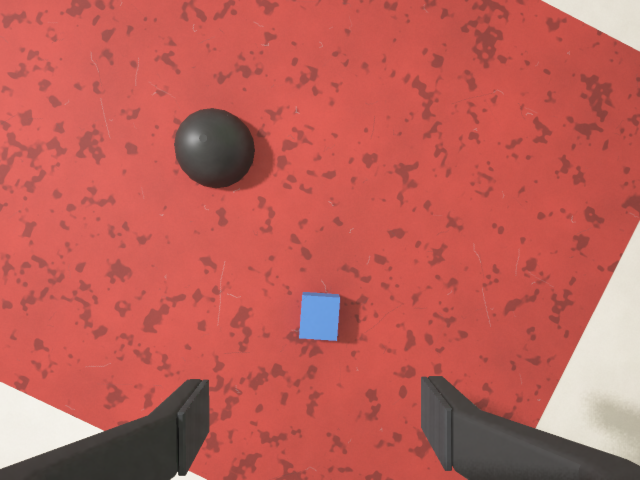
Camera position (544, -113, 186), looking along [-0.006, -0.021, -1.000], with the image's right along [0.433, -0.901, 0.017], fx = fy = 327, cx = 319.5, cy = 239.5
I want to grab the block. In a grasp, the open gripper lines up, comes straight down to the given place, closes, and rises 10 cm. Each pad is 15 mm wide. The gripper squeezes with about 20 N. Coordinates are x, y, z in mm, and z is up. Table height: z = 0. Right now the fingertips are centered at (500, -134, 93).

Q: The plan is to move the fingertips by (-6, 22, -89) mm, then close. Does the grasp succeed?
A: No

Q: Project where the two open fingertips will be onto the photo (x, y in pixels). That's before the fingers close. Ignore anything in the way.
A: (221, 314) and (329, 313)

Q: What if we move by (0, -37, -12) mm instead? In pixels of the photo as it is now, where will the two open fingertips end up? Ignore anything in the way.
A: (326, 434) and (511, 431)

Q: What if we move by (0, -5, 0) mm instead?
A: (224, 412) and (435, 409)

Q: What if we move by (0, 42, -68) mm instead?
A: (176, 296) and (299, 295)

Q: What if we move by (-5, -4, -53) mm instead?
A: (250, 357) and (384, 355)

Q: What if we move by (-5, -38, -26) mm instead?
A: (320, 422) and (482, 419)

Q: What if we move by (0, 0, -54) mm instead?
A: (247, 343) and (381, 341)
